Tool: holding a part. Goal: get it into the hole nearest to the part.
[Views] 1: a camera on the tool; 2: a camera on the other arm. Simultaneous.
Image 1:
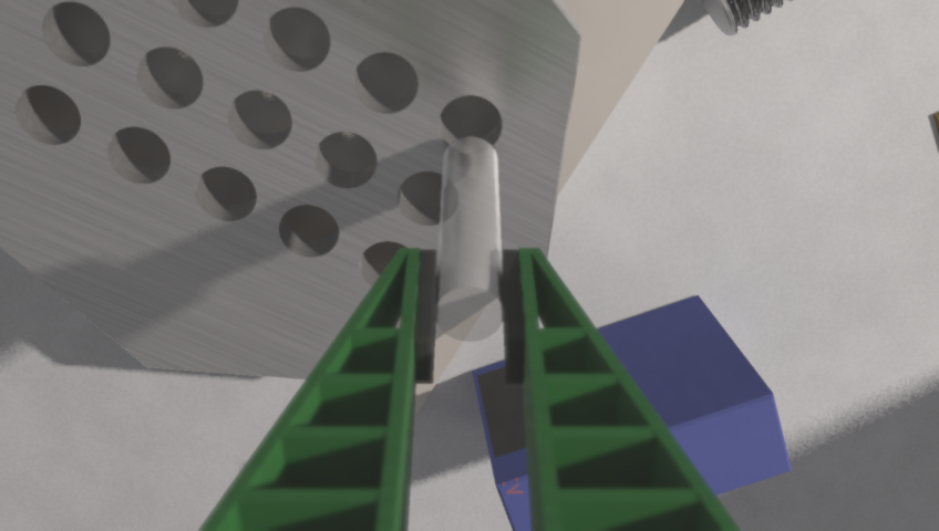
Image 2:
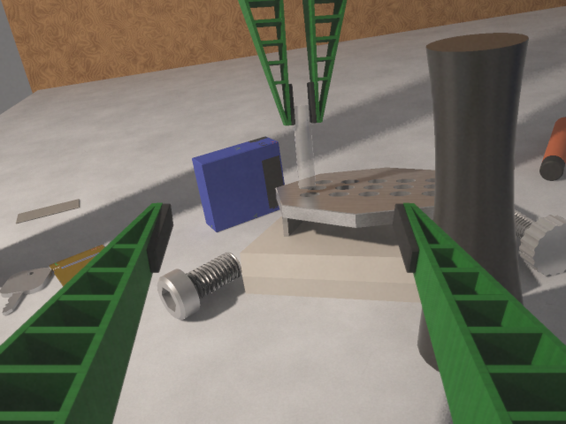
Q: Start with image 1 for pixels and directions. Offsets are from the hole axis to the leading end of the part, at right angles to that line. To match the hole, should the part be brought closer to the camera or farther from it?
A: Closer

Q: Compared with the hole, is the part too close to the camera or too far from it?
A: Too far

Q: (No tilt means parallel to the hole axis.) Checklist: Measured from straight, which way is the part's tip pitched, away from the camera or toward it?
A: The tip is pitched 3° toward the camera.

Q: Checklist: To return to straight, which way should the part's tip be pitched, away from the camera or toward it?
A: The tip should be pitched 3° away from the camera.

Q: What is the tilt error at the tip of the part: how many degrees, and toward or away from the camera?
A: 3° toward the camera
